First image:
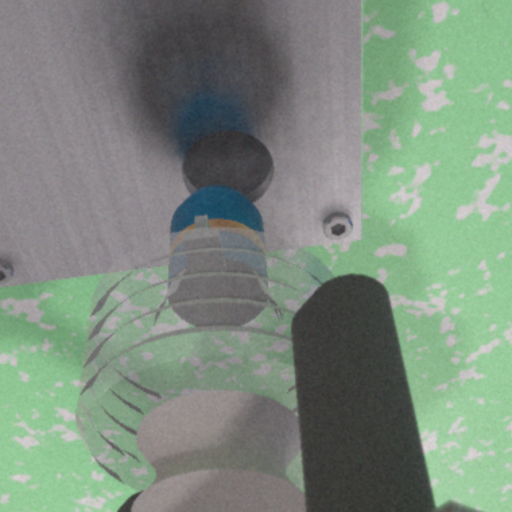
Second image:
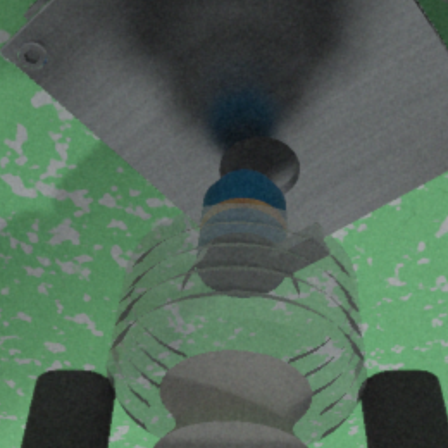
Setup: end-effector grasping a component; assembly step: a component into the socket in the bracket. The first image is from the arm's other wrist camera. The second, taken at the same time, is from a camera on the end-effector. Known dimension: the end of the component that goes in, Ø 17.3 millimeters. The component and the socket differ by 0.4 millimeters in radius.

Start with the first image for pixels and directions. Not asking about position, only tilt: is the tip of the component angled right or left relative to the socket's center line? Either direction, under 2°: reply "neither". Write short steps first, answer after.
Tip at (216, 212)
50 mm back along its center line: (220, 430)
If it were straight, that would be at (226, 423)
The difference has a component of 6.1 px left
At about 6.85 px/mm, that's 6.1 / 6.85 = 0.9 mm
Its back end leans asin(0.9 / 50) = 1° that way, so its tip points right
Final answer: neither
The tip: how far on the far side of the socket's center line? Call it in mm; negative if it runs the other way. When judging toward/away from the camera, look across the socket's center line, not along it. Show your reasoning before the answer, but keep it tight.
The first image: tip at (216, 212), socket at (228, 172)
The second image: tip at (245, 193), socket at (259, 170)
Let g be the gap along the axis, d the offset away from the first image's camera, and s the offset to the right in the first image
s ≈ -2.6 mm
In the first image it looks 7.3 mm out along the axis: 0.56 g + 0.83 d + 0.01 s = 7.3
In the second image it looks -3.3 mm across the axis (right is positive): -0.87 d + 0.49 s = -3.3
Solving: g = 9.6 mm, d = 2.3 mm
Final answer: 2.3
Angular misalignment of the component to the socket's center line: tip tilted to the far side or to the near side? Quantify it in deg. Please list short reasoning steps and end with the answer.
Tip at (216, 212)
50 mm back along its center line: (220, 430)
If it were straight, that would be at (226, 423)
The difference has a component of 6.6 px to the far side
At about 4.07 px/mm, that's 6.6 / 4.07 = 1.6 mm
Its back end leans asin(1.6 / 50) = 2° that way, so its tip points to the near side
Final answer: near side, 2°
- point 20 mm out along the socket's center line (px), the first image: (232, 236)
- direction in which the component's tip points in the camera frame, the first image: [-0.02, -0.77, 0.63]
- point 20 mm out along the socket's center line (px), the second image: (262, 228)
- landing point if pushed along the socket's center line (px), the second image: (244, 166)
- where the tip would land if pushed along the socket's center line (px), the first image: (215, 182)
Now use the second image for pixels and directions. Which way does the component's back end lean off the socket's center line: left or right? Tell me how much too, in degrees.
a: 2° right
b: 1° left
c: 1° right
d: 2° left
d
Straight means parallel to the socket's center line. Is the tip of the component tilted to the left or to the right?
The tip is tilted to the right.
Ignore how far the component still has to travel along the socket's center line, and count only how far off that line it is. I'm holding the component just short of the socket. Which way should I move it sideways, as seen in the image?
Right.
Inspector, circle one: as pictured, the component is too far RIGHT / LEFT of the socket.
Left
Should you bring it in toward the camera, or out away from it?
Out away from it
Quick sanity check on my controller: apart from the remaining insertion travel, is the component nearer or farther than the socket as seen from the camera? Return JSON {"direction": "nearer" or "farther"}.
{"direction": "nearer"}
